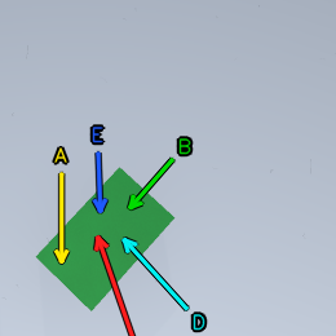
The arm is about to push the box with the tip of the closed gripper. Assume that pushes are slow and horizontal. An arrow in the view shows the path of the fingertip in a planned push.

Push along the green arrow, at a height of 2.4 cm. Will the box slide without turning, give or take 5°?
Yes.
